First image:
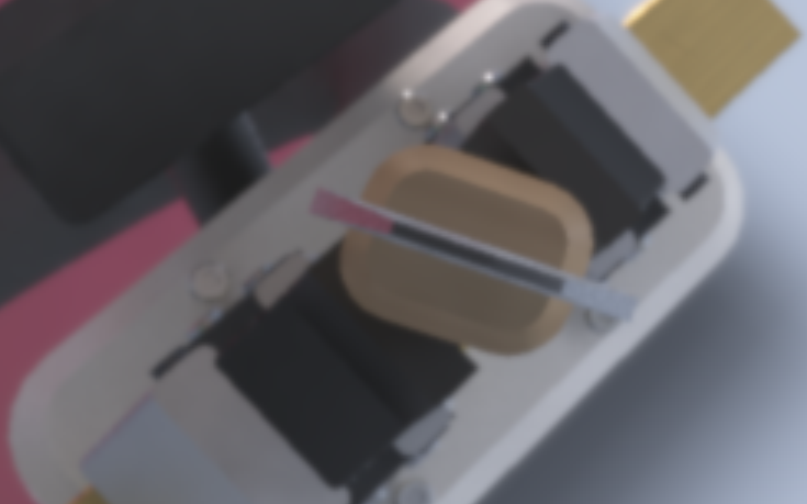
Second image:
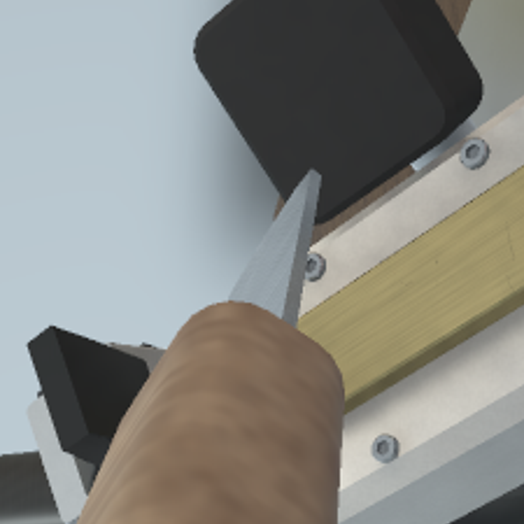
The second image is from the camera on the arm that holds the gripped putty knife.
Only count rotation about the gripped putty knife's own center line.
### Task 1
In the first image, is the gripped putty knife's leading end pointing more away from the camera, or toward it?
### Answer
toward

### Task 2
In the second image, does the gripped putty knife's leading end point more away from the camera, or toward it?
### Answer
away

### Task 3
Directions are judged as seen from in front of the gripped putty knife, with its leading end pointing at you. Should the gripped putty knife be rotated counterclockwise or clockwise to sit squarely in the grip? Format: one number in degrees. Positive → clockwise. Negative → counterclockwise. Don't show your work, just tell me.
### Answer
+27

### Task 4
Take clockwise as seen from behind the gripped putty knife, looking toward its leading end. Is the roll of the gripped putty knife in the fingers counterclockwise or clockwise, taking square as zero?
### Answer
clockwise
